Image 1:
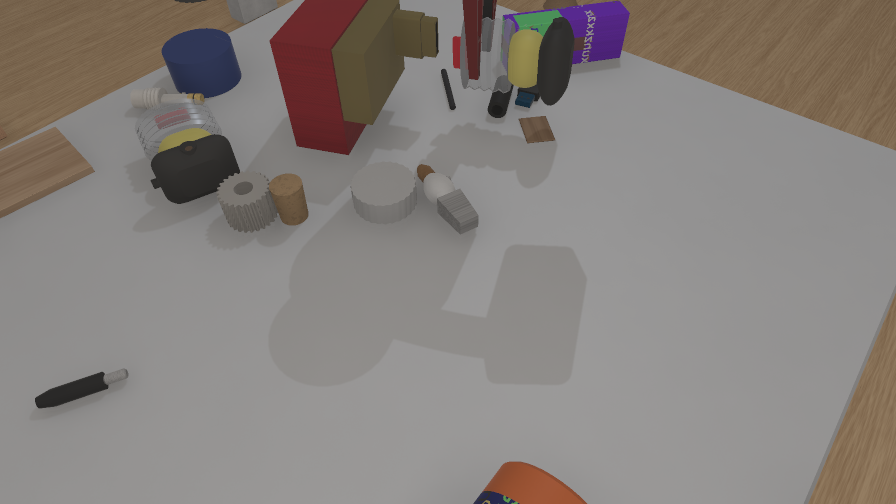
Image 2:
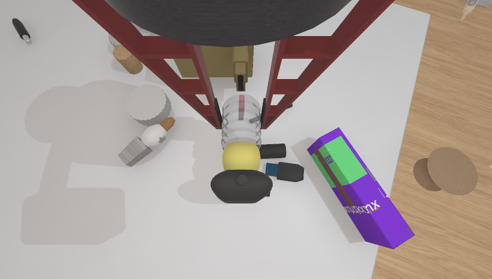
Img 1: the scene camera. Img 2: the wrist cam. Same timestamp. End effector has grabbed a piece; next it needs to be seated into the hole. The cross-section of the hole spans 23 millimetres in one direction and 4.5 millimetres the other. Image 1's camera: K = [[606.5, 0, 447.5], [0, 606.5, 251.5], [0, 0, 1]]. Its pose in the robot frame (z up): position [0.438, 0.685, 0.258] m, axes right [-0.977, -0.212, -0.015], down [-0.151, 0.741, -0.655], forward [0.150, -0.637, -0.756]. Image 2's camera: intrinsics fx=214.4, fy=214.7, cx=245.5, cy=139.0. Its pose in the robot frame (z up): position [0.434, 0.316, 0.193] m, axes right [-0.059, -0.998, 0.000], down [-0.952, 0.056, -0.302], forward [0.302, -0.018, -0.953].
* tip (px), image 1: [453, 52]
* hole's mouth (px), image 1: [436, 37]
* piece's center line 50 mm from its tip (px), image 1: [525, 59]
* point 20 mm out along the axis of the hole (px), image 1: [465, 41]
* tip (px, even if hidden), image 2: [241, 101]
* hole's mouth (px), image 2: [240, 83]
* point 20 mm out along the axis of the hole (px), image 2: [240, 105]
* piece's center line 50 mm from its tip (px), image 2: [241, 160]
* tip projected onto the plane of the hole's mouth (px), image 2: [241, 89]
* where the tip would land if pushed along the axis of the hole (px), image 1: [437, 50]
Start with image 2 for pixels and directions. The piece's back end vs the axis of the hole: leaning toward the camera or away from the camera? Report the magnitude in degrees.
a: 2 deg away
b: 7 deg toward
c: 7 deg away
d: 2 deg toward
d
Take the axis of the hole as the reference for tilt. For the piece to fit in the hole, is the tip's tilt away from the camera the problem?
Yes
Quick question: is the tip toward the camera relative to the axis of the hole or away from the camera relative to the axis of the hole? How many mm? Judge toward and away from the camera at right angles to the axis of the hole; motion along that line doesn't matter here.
away, 9.4 mm
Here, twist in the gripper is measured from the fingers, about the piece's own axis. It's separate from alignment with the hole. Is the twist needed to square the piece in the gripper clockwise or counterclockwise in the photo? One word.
counterclockwise
